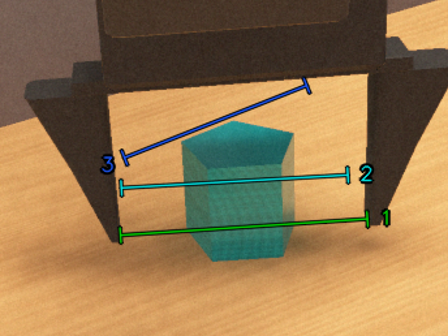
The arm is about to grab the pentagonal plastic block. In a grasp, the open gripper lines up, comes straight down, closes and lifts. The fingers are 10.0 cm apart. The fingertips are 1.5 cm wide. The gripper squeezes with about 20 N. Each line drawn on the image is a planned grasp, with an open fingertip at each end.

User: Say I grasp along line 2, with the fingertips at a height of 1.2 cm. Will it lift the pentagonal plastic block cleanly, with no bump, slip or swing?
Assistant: No
